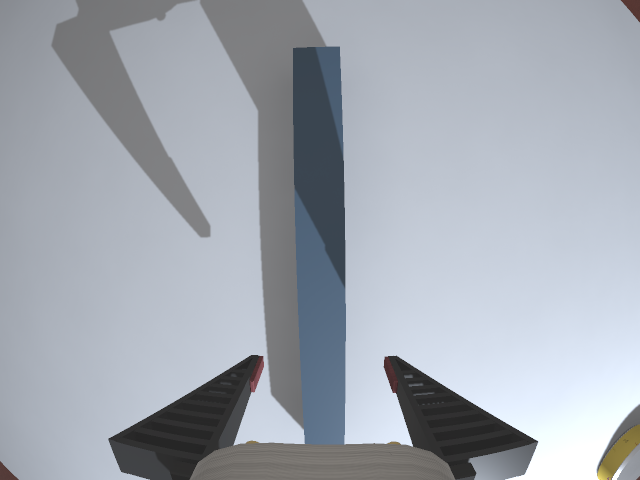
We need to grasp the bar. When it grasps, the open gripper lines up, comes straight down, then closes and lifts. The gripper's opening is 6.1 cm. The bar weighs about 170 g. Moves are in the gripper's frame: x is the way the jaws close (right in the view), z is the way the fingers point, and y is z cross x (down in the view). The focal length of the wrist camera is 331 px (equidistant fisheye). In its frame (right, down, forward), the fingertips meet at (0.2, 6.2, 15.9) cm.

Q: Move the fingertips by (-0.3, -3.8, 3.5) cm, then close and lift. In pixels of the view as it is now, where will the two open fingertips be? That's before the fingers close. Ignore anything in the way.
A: (266, 274) and (371, 274)

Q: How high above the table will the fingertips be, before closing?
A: 0.8 cm

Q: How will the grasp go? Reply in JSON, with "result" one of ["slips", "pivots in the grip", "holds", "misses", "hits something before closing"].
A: {"result": "holds"}
